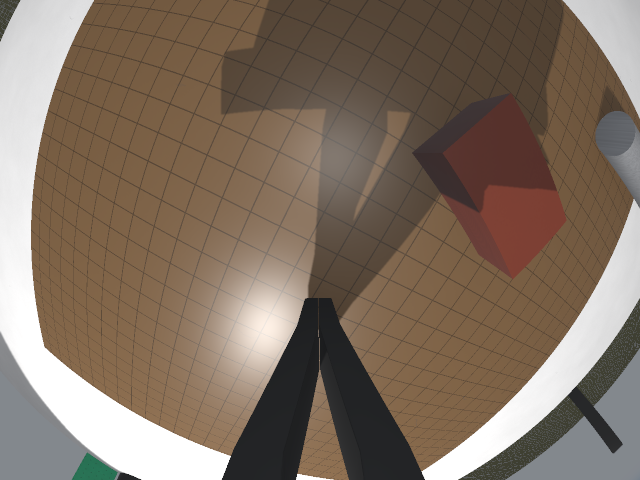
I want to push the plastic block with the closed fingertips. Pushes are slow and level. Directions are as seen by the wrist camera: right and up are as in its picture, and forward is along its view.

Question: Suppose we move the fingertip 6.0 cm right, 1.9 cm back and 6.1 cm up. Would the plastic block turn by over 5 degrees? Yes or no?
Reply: Yes

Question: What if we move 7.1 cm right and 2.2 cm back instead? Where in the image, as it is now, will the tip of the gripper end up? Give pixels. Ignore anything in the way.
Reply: (502, 324)

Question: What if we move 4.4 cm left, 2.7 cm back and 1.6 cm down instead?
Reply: (192, 379)
